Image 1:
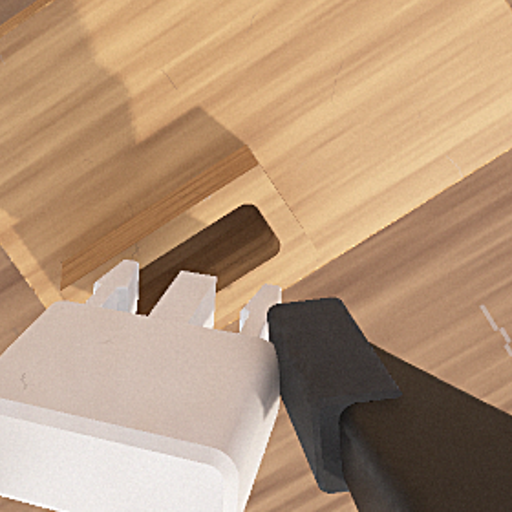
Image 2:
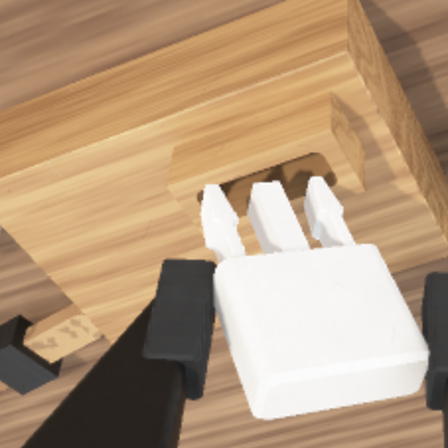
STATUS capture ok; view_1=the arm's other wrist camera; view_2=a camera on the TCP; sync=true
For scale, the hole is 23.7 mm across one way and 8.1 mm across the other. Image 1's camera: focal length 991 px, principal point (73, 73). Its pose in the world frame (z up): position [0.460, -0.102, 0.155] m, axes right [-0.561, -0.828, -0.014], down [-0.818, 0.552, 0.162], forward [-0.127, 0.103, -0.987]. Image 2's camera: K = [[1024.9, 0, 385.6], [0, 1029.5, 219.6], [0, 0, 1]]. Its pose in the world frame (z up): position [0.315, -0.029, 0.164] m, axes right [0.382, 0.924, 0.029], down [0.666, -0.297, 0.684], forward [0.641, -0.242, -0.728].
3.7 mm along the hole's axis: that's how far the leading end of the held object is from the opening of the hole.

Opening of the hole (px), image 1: (189, 273)
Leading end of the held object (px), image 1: (198, 297)
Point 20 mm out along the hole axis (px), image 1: (208, 341)
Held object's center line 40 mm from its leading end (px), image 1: (87, 470)
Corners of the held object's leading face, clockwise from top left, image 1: (122, 258), (281, 286), (277, 337), (120, 307)
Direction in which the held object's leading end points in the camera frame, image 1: [0.36, -0.17, 0.92]
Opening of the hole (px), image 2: (266, 188)
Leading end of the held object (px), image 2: (262, 195)
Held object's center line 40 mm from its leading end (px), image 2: (345, 385)
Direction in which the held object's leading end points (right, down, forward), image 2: [-0.37, -0.67, 0.64]
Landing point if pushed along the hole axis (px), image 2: (263, 180)
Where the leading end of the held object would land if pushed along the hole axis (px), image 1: (195, 286)

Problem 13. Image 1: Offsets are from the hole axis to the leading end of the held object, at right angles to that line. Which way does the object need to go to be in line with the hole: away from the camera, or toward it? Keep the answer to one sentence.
It needs to go toward the camera.

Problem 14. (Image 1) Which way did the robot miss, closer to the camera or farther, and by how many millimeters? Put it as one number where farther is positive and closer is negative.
+1.8 mm

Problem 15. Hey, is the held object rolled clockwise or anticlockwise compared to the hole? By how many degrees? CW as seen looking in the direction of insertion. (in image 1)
Clockwise, 36°

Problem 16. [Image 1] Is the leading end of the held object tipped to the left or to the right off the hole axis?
Right

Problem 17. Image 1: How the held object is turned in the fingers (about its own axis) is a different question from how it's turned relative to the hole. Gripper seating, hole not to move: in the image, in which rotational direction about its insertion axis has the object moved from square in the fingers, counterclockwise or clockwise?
Clockwise

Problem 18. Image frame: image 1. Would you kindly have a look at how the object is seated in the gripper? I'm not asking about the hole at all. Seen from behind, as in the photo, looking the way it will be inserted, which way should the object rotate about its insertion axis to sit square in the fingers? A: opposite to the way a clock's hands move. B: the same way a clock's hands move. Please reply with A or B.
A

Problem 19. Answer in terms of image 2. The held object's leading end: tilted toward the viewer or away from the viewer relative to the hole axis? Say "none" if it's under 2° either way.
none
